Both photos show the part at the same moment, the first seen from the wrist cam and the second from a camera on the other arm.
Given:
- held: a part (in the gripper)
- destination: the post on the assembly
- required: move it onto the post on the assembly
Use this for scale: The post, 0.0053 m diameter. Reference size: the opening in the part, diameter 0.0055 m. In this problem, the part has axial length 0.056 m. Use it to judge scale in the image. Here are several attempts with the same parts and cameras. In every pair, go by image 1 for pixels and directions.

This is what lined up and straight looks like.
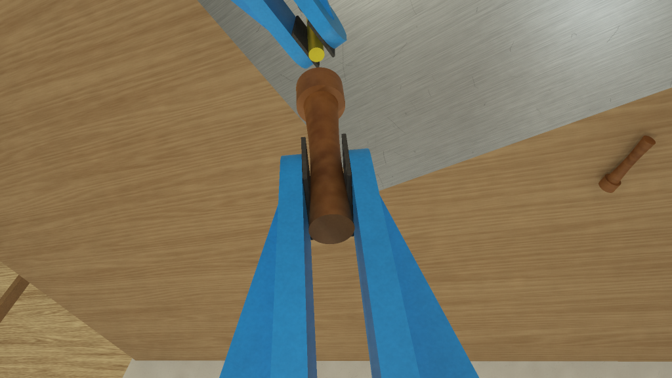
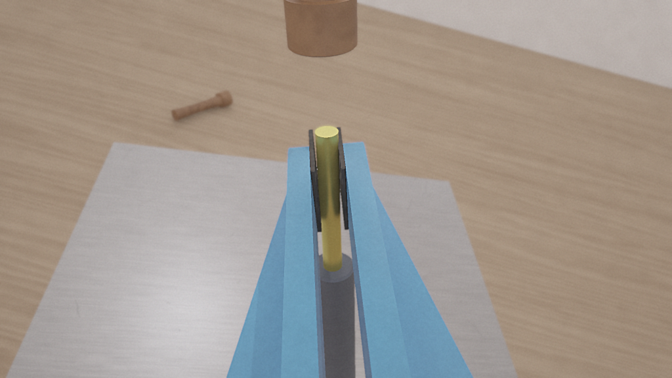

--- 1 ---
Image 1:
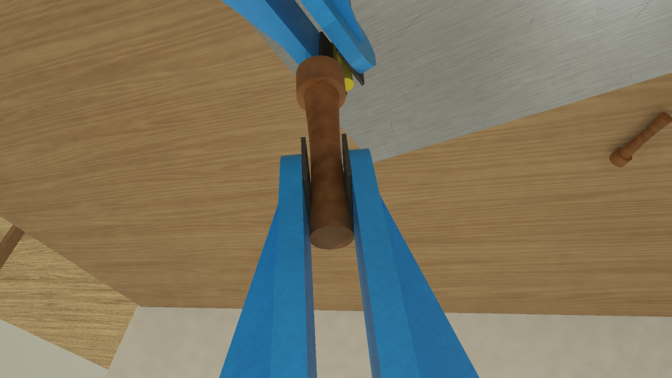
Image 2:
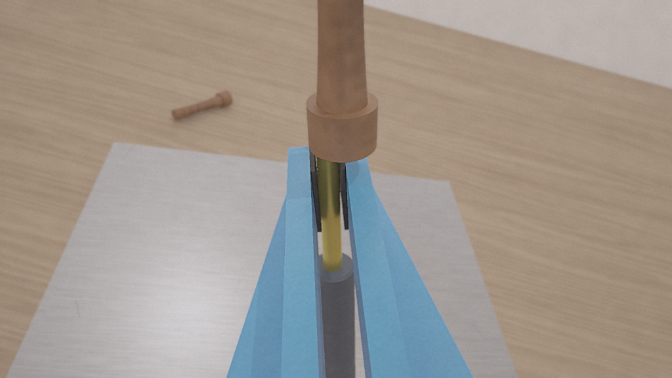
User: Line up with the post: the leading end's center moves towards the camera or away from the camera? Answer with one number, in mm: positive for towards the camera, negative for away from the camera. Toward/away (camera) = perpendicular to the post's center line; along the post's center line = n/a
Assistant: -6.6
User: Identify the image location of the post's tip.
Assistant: [345, 84]

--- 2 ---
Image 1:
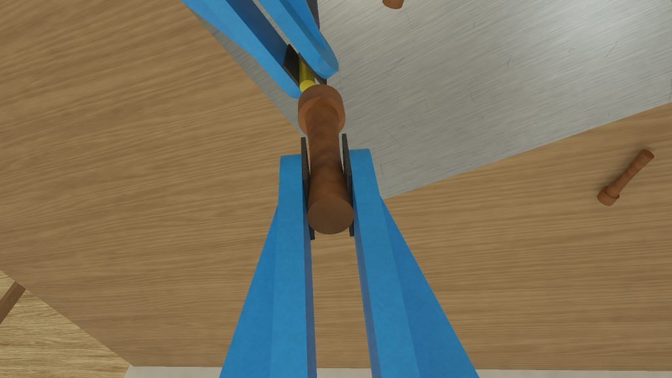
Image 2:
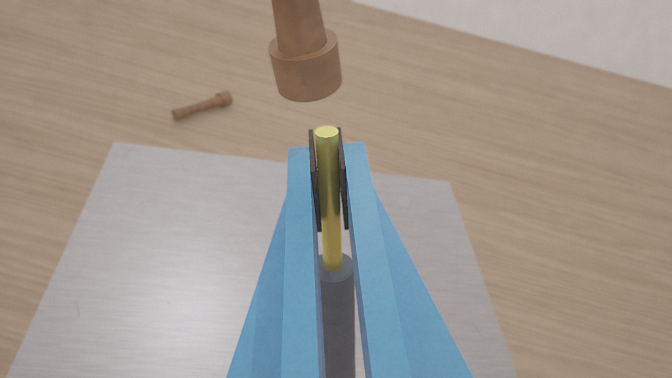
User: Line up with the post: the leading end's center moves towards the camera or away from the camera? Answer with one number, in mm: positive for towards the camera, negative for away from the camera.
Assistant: 0.0
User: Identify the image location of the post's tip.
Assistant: [307, 87]

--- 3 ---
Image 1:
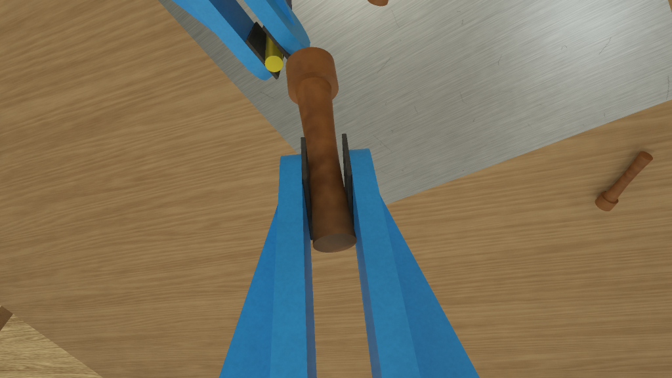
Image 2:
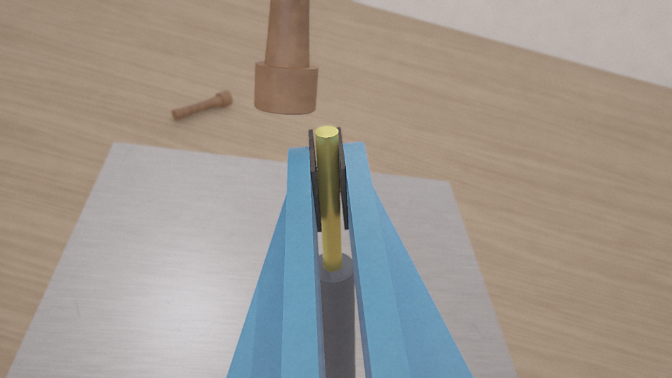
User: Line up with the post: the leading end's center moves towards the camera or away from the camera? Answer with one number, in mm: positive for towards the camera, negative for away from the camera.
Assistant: -1.4
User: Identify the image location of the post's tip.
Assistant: [273, 63]

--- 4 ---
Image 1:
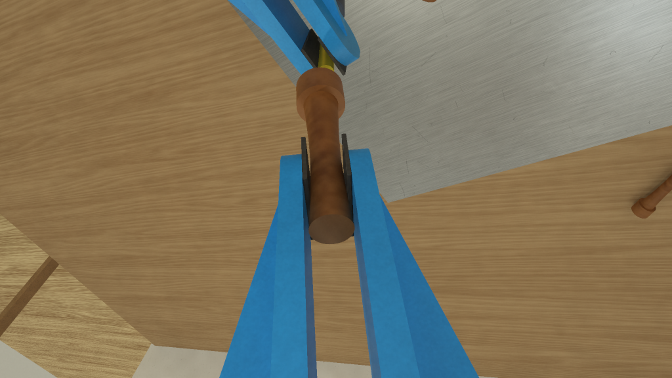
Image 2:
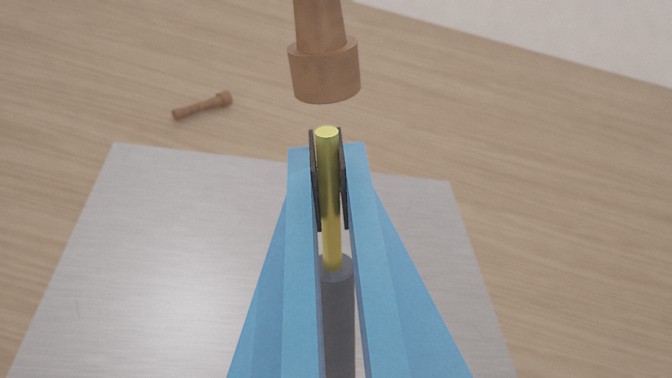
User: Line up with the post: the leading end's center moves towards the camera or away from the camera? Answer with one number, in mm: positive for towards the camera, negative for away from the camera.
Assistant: -1.2
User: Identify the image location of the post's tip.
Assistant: [325, 72]

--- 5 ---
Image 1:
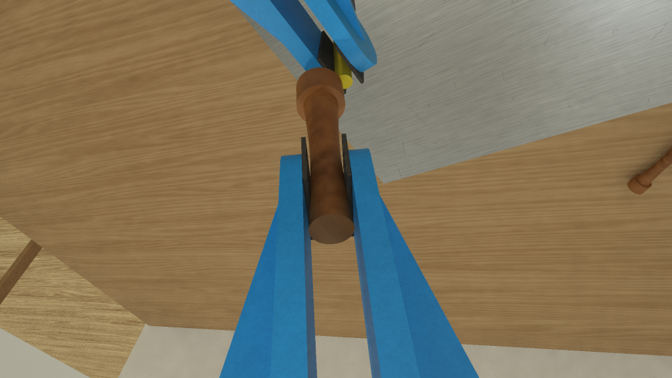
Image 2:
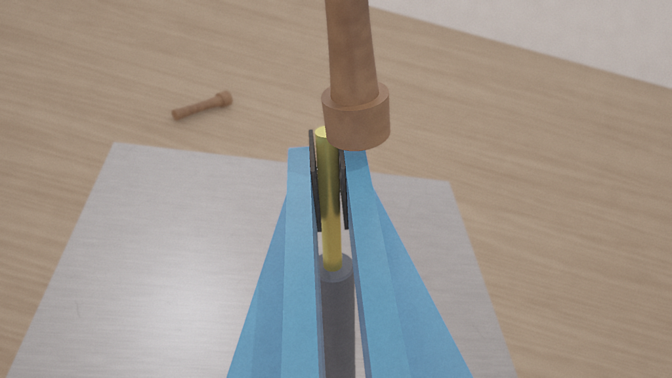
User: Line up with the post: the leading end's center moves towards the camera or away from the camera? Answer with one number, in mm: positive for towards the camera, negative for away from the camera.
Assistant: 1.1
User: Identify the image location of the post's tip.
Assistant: [343, 81]
